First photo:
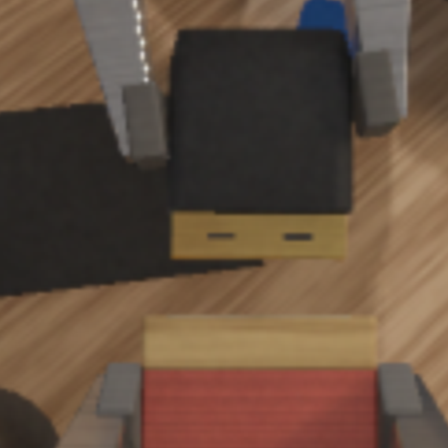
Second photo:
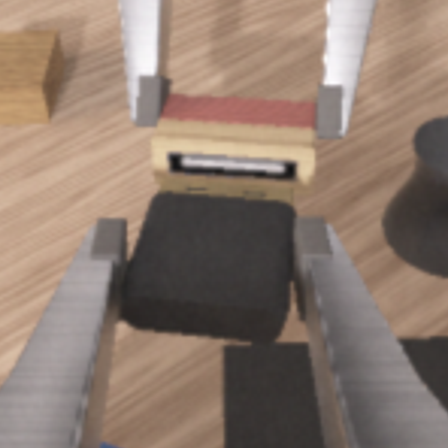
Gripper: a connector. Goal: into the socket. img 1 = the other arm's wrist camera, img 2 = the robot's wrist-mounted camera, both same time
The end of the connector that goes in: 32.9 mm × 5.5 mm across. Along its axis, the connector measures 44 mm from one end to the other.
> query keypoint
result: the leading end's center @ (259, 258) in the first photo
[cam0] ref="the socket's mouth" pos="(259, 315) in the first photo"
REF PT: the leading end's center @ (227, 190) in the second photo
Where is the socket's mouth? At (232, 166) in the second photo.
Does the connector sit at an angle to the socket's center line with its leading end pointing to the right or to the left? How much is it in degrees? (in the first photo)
1° left
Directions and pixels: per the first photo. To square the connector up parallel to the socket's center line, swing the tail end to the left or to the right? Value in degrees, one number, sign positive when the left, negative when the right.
+1
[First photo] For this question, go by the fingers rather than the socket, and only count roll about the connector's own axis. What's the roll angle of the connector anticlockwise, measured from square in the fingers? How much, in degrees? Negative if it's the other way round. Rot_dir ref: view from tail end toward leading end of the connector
0
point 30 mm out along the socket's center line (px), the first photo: (259, 158)
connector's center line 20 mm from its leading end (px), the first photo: (260, 154)
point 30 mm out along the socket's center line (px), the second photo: (217, 241)
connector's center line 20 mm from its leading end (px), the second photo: (216, 243)
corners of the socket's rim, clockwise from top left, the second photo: (169, 153), (296, 162), (295, 180), (170, 171)
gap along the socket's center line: 11 mm
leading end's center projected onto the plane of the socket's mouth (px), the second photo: (232, 166)
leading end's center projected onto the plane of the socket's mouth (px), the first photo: (259, 315)
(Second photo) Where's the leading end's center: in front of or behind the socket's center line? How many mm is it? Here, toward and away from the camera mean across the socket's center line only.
0 mm
